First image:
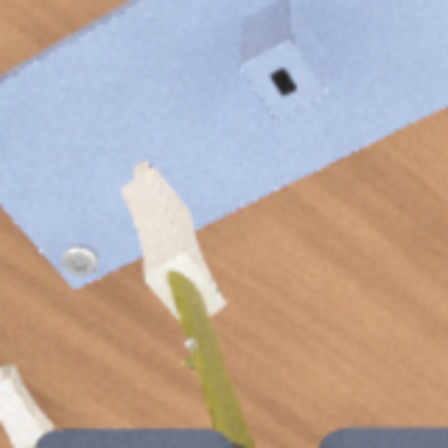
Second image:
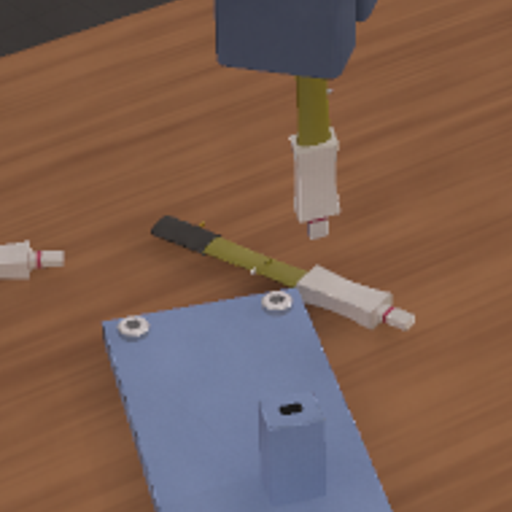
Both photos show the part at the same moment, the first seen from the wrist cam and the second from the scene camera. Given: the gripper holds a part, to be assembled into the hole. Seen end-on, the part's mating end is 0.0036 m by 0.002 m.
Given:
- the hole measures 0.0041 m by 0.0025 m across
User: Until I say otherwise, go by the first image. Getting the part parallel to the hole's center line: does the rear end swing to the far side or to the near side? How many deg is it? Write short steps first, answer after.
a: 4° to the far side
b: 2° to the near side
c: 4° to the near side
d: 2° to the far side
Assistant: If it were straight, the part would be seen about 32° from end-on
It's seen about 28° from end-on
Its rear end leans 32 - 28 = 4° to the near side, so its leading end points to the far side
Answer: a

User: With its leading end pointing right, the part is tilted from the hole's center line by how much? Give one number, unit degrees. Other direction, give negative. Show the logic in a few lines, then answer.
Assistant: Leading end at [147, 174]
30 mm back along its center line: [195, 320]
If it were straight, that would be at [111, 344]
The difference has a component of 81.8 px right
At about 10.96 px/mm, that's 81.8 / 10.96 = 7.5 mm
Its rear end leans asin(7.5 / 30) = 14° that way, so its leading end points left
Answer: -14

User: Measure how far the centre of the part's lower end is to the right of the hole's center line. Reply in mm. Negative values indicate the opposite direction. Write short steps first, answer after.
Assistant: Leading end at [147, 174], hole at [283, 82]
Gap along the axis ≈ 26.9 mm
Pushed straight in, it lands at [167, 76]
Its miss has a component of 116.0 px left
Scale that way ≈ 7.06 px/mm
Offset = 116.0 / 7.06 = 16.4 mm
Answer: -16.4
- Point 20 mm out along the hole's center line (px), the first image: [285, 152]
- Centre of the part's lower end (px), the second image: [318, 233]
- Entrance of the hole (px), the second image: [291, 409]
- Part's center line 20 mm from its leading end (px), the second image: [314, 160]
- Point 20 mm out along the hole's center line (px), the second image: [288, 318]
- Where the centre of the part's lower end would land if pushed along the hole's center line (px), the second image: [320, 354]
